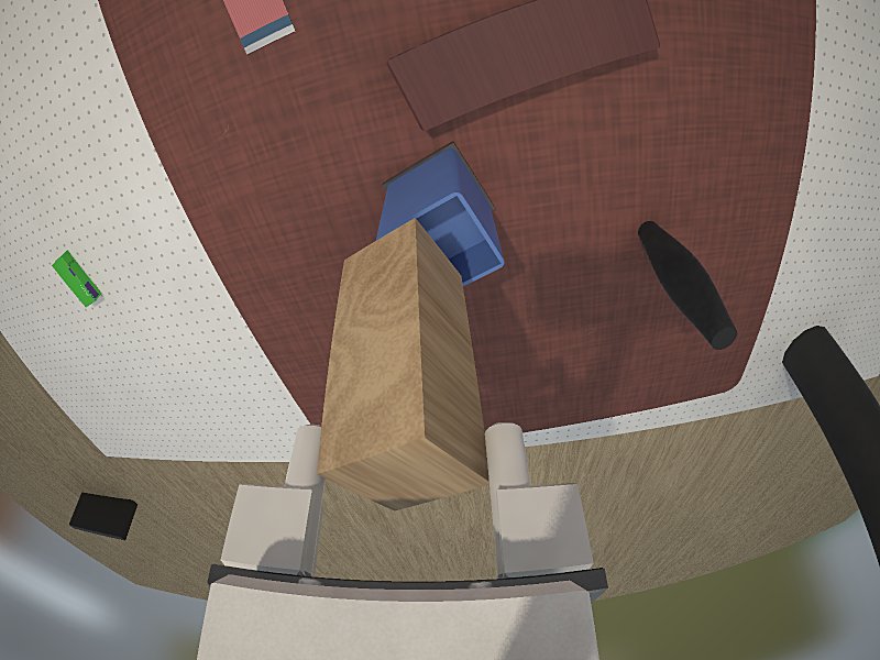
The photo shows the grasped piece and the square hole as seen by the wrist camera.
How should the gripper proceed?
Tilt the grasped piece's tail end 3° to the left and 5° nearer to the camera, pivoting on its leading end. Move the grasped piece 16 mm to the right. Then guide it straight in.
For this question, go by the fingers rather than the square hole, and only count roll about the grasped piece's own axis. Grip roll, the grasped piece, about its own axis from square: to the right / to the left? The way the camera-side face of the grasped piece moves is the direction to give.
left
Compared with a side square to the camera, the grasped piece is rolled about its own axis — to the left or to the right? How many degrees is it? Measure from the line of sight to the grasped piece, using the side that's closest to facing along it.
35° left
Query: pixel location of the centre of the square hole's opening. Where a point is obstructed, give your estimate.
[441, 251]
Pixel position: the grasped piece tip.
[403, 267]
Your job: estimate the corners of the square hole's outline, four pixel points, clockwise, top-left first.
[379, 240], [456, 195], [501, 263], [427, 300]
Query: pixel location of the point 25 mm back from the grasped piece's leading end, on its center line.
[403, 310]
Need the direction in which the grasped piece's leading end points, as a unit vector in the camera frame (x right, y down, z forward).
[-0.06, -0.72, 0.69]
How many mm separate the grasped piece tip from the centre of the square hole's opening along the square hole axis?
16 mm
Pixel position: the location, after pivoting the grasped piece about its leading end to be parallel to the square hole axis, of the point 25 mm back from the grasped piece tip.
[400, 305]
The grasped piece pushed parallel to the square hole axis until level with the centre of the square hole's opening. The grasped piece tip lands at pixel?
[405, 247]
